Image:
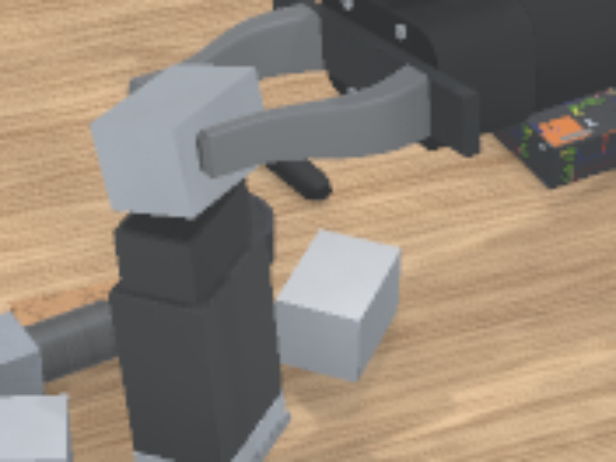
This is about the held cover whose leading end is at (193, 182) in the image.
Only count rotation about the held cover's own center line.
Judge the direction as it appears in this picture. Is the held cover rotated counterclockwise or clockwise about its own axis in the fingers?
counterclockwise

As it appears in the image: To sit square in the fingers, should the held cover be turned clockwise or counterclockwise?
clockwise

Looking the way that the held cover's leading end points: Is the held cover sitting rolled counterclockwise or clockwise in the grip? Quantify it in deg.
counterclockwise, 28°

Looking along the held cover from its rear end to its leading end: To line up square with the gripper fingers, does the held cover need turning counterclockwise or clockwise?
clockwise
